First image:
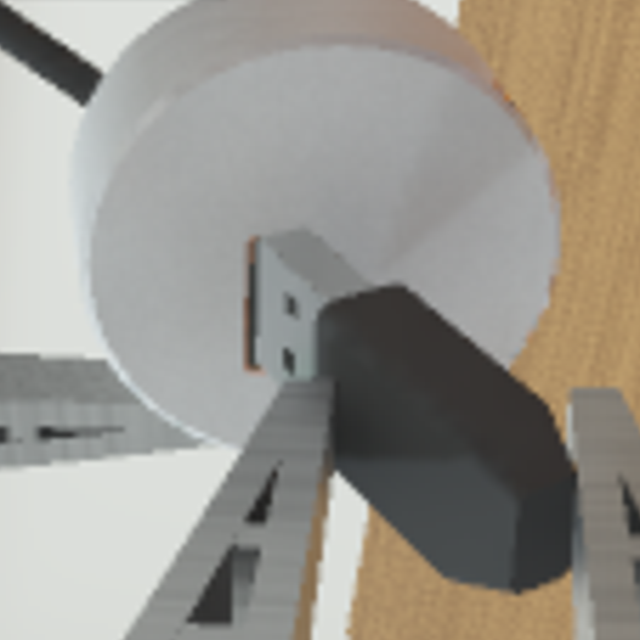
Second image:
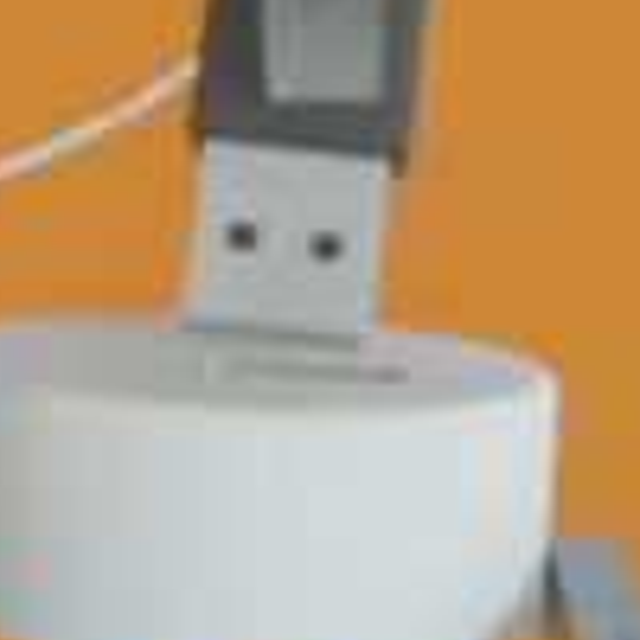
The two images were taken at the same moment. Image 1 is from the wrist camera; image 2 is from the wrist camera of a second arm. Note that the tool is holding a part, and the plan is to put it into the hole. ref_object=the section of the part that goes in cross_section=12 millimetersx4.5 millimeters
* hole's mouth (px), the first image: [278, 304]
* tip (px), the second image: [272, 336]
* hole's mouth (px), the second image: [304, 371]
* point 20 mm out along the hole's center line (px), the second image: [321, 59]
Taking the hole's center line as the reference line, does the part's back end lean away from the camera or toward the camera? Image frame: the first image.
away
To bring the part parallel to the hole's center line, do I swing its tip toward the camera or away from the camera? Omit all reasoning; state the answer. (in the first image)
away
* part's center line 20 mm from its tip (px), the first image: [414, 418]
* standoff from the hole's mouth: 2 mm
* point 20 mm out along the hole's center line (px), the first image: [319, 429]
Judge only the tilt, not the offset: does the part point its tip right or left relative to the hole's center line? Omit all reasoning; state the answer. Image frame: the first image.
left
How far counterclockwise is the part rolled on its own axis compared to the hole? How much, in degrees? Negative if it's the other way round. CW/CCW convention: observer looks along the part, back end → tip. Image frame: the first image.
2
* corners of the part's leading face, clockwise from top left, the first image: [257, 236], [307, 224], [303, 349], [254, 361]
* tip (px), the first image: [280, 294]
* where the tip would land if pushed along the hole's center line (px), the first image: [276, 282]
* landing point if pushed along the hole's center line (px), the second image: [271, 369]
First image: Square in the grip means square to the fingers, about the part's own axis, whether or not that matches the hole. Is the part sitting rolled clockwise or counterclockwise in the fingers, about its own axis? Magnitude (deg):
clockwise, 2°
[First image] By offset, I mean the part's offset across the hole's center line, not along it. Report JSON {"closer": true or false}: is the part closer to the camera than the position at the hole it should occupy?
{"closer": true}
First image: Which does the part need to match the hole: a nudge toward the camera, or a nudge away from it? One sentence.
It needs a nudge away from the camera.
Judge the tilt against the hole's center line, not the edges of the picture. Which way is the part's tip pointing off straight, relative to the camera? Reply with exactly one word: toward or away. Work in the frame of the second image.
toward
